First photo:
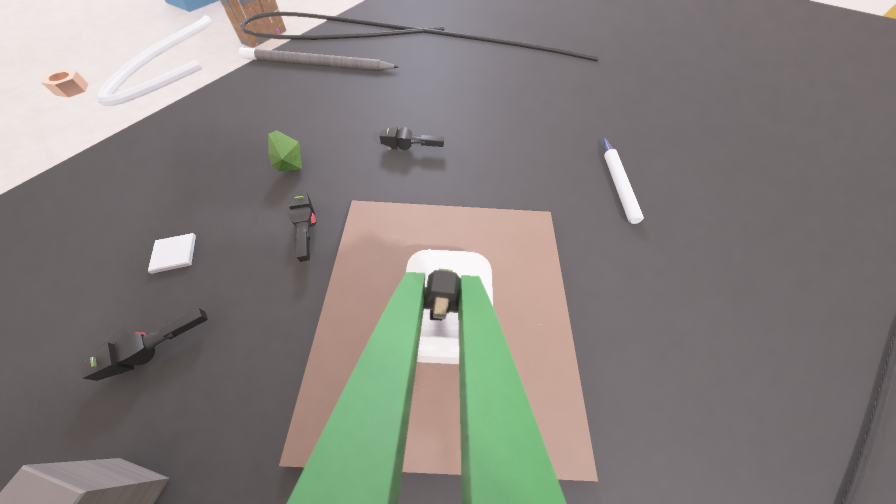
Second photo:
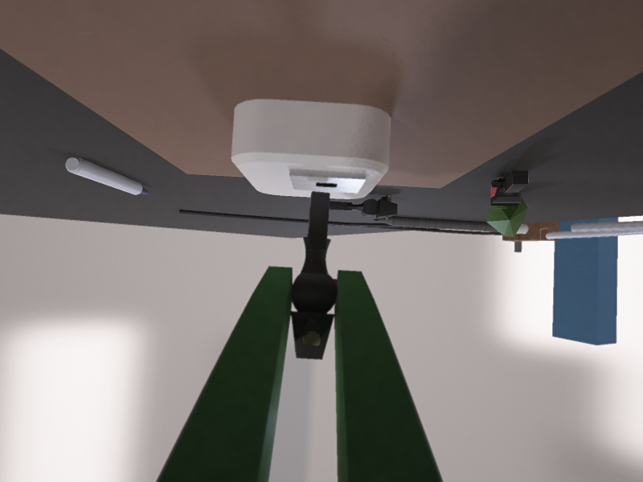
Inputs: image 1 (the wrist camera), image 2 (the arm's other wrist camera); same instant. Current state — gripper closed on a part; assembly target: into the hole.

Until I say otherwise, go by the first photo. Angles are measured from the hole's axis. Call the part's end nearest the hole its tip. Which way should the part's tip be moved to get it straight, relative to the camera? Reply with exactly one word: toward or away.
toward

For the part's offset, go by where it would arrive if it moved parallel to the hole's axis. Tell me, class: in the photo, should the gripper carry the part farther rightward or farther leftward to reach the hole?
It should carry it farther leftward.

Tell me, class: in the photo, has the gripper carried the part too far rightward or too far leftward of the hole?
It has carried it too far rightward.

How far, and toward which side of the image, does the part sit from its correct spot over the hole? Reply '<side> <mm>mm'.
right 1.6mm
